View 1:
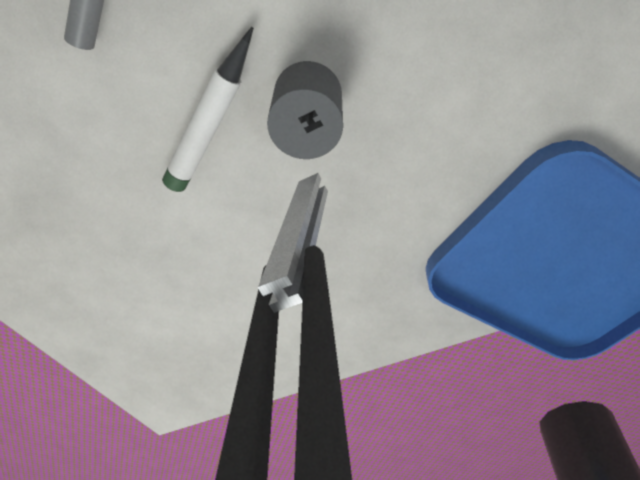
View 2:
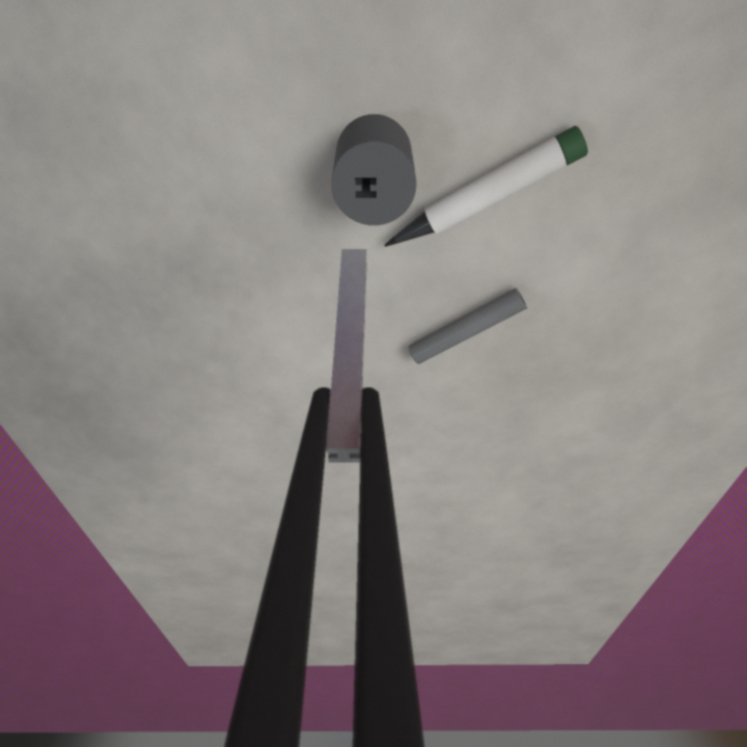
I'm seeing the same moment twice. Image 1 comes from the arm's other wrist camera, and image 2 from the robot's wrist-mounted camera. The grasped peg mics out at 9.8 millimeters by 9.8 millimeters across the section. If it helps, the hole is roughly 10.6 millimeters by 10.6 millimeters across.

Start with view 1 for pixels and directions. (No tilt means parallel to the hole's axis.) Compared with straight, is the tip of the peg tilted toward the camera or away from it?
The tip is tilted 11° away from the camera.

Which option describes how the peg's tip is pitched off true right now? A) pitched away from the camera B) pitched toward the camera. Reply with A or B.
A

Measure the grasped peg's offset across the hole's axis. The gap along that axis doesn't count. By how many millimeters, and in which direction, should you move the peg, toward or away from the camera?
2.1 mm away from the camera

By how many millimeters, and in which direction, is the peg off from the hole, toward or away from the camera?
2.1 mm toward the camera

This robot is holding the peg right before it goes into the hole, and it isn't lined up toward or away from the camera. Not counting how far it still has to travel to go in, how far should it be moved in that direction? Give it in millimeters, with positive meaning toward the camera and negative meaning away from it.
-2.1 mm

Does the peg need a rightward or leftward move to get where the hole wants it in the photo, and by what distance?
Leftward, 3.2 mm

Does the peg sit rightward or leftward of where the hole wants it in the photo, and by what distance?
Rightward, 3.2 mm

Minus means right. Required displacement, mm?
3.2 mm

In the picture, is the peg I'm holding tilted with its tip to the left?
No

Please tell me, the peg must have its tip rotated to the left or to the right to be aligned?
To the left.

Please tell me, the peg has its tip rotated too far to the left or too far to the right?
Too far to the right.
